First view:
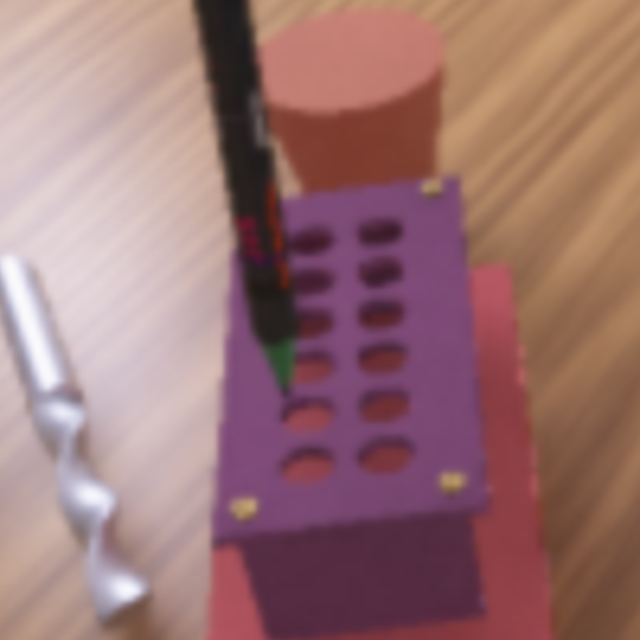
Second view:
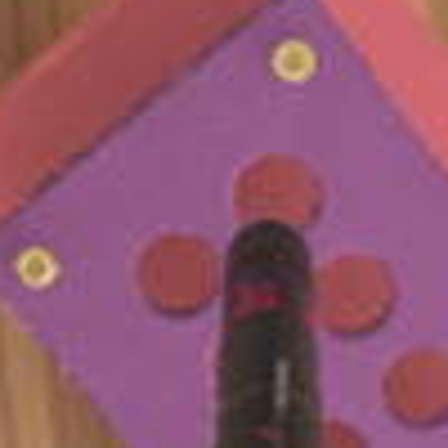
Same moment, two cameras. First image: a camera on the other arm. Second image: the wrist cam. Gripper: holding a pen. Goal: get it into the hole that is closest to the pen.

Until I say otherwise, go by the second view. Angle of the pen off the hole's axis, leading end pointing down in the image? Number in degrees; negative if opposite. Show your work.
Leading end at [268, 217]
50 mm back along its center line: [268, 432]
If it were straight, that would be at [283, 381]
The difference has a component of 51.2 px down in the image
At about 13.57 px/mm, that's 51.2 / 13.57 = 3.8 mm
Its back end leans asin(3.8 / 50) = 4° that way, so its leading end points up in the image
So: -4
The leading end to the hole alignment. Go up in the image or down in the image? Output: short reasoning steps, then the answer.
Leading end at [268, 217], hole at [275, 198]
Gap along the axis ≈ 15.3 mm
Pushed straight in, it lands at [265, 183]
Its miss has a component of 15.2 px up in the image
Scale that way ≈ 9.69 px/mm
Offset = 15.2 / 9.69 = 1.6 mm
So: Down
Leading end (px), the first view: [287, 400]
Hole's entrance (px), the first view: [307, 464]
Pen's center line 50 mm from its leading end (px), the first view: [240, 112]
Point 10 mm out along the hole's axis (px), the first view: [295, 418]
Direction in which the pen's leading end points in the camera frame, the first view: [0.03, 0.74, 0.67]
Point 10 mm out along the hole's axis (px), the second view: [278, 220]
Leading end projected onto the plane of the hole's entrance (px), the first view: [306, 471]
